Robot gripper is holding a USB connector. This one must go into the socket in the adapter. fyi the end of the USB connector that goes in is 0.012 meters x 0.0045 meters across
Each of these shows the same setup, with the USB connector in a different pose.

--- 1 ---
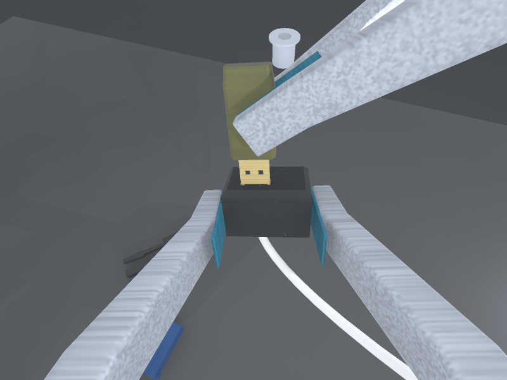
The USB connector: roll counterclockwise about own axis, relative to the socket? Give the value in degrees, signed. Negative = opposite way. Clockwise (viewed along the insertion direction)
0

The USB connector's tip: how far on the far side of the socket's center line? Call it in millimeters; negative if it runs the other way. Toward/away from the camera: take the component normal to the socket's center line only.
0

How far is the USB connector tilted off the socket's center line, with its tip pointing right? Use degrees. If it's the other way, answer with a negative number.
0

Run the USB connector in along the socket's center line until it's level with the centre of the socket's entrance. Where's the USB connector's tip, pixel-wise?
[255, 181]

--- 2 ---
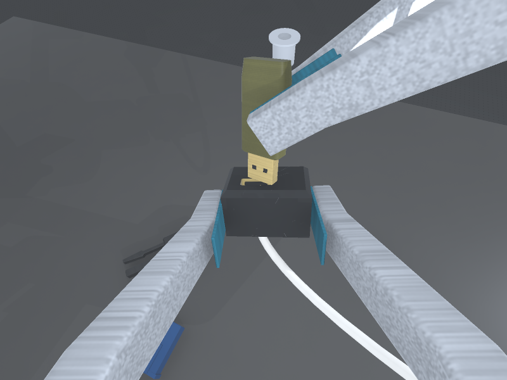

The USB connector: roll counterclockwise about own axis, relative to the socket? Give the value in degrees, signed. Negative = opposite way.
-29

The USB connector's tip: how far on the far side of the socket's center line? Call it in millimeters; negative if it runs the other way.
0

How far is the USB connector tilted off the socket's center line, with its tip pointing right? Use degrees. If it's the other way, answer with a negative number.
-5

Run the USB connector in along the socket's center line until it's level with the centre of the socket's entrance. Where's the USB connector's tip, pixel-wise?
[262, 181]

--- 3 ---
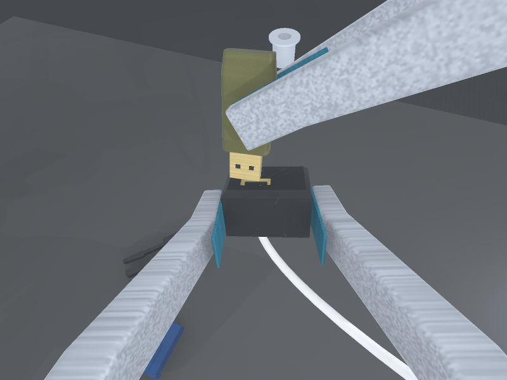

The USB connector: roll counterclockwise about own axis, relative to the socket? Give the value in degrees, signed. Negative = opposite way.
-5

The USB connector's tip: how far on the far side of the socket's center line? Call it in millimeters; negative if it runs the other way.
-4

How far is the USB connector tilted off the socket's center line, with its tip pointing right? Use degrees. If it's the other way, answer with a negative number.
-6

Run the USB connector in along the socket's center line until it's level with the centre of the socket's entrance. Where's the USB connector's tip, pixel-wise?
[246, 187]

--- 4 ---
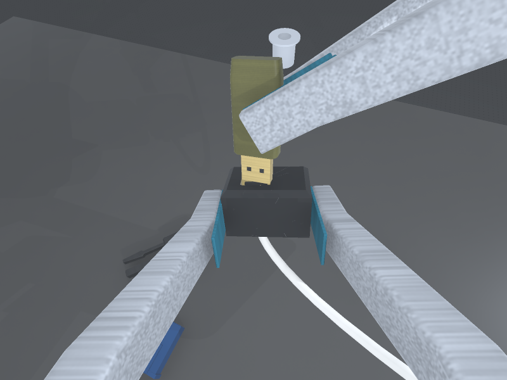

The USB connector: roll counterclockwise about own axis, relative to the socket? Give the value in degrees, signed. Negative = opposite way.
-13

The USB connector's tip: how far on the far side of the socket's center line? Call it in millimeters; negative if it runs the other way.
-2

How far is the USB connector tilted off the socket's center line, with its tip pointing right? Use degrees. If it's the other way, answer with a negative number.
-3

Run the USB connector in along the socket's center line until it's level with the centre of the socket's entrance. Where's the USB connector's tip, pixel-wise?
[257, 184]

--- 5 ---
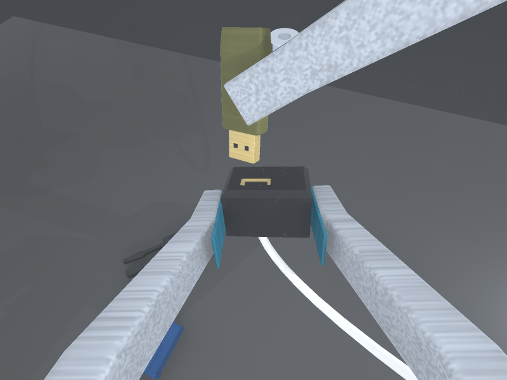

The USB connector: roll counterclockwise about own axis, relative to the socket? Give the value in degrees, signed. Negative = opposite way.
-27

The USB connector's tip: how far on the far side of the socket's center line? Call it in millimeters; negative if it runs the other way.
1

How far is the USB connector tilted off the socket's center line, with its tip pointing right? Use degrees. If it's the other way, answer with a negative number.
-5

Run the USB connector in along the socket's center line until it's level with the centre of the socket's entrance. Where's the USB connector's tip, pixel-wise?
[246, 181]

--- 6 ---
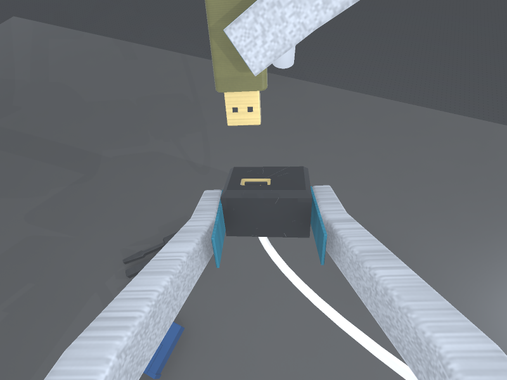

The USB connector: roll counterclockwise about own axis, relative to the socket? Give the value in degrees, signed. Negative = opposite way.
1

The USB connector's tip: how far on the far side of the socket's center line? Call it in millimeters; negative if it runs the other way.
-2

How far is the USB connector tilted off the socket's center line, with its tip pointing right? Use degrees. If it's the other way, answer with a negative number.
0

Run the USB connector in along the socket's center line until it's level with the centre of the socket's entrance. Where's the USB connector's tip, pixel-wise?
[249, 184]

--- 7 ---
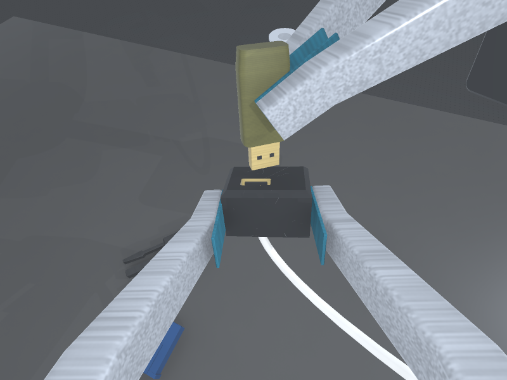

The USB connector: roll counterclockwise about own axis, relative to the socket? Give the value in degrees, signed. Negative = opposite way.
23

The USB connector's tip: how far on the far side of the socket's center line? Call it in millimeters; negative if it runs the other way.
3

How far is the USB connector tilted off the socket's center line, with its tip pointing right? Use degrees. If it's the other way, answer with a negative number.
-1

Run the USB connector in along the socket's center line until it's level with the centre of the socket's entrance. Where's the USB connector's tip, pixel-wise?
[264, 177]

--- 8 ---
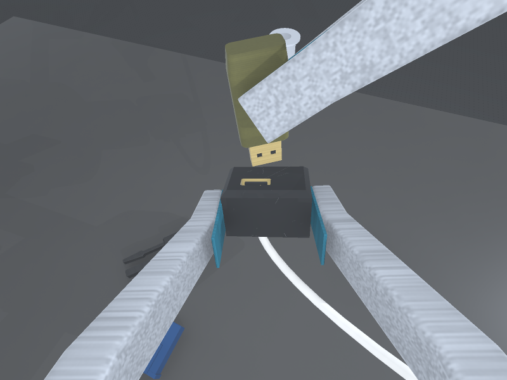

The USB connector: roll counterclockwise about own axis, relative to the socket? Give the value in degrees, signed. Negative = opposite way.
15

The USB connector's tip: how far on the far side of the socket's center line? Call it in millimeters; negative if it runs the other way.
-1

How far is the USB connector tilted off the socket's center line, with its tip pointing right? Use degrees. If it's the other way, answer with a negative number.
3

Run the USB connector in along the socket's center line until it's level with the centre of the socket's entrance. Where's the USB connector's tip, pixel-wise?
[267, 182]
